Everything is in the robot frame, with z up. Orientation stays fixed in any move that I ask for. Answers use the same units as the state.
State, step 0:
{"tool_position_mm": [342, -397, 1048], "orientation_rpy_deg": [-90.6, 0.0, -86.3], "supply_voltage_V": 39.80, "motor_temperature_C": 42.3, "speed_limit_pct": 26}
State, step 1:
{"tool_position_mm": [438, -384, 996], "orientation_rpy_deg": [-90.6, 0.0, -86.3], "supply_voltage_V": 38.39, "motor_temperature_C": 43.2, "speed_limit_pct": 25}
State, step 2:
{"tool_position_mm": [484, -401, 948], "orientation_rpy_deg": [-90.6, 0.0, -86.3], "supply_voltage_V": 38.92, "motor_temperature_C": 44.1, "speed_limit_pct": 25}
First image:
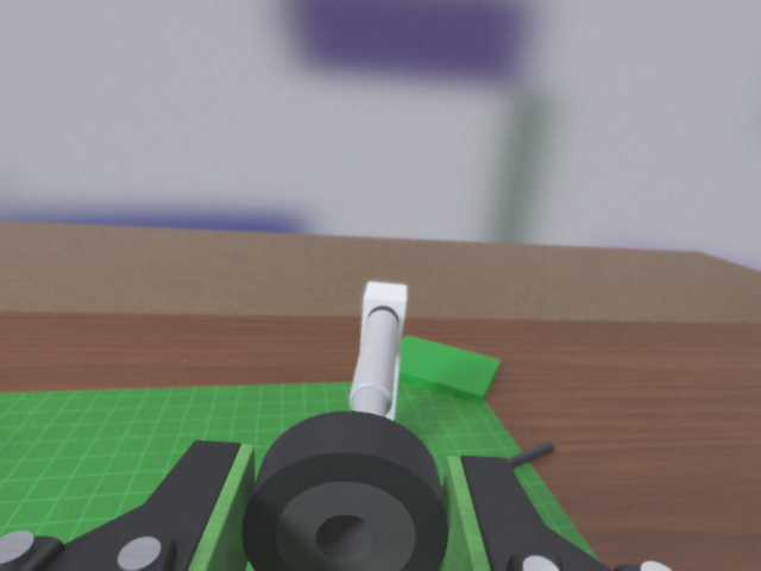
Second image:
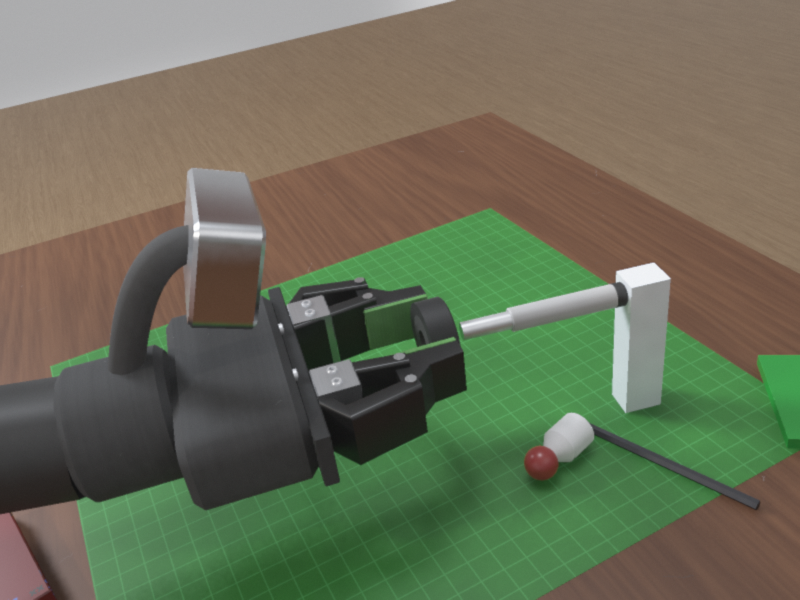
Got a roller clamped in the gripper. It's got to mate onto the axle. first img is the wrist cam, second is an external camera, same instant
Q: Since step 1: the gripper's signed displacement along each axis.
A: [46, -17, -48]

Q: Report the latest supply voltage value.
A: 38.92 V

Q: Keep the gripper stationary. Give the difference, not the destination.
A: [0, 0, 0]
